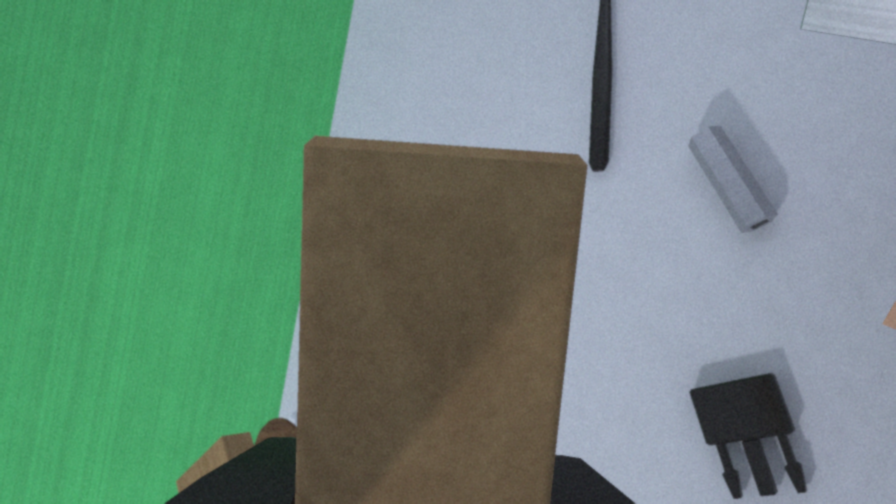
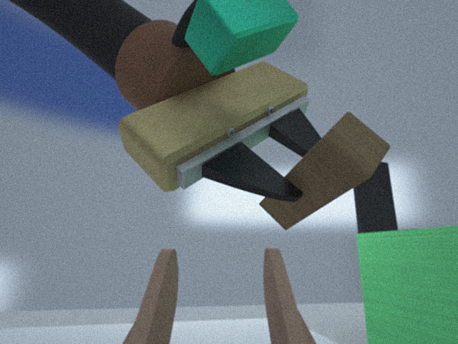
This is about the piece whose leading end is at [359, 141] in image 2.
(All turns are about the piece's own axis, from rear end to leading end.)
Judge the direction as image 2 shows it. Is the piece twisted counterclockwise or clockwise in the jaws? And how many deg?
7 degrees counterclockwise

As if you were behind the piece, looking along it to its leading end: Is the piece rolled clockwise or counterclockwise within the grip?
Clockwise
